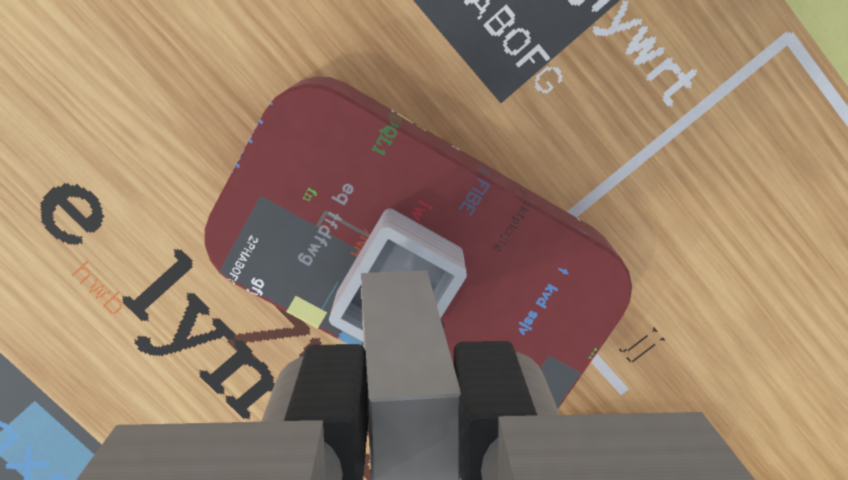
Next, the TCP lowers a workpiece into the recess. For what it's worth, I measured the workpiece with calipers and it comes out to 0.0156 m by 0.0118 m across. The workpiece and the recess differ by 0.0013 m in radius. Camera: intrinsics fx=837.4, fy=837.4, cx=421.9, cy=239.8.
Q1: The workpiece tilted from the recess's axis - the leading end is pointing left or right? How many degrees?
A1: 5 degrees left
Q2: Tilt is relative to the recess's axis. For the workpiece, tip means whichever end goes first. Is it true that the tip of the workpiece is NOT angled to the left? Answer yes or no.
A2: no
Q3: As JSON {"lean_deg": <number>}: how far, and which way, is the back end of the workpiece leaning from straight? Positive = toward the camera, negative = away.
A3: {"lean_deg": -2}
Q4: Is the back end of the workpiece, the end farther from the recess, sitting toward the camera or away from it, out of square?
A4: Away from it
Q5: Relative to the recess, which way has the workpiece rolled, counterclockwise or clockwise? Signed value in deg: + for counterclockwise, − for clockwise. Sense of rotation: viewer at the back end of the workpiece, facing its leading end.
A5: 31
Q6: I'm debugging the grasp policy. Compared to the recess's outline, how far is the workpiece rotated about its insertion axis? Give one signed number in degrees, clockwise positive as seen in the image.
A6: -31°
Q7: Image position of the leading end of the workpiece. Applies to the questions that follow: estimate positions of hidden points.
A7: [394, 311]
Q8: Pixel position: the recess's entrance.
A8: [397, 297]
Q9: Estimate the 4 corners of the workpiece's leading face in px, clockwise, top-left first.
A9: [360, 272], [426, 269], [427, 348], [363, 352]
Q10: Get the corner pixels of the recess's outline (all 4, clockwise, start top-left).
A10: [388, 238], [454, 276], [406, 353], [340, 318]
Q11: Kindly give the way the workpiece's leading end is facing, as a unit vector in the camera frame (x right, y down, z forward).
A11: [-0.09, -0.32, 0.94]
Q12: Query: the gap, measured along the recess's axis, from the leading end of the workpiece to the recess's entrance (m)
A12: 0.006
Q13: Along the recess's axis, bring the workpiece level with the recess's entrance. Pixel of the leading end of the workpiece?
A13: [395, 300]
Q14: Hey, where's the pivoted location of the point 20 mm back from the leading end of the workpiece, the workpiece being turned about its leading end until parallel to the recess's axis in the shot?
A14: [390, 356]
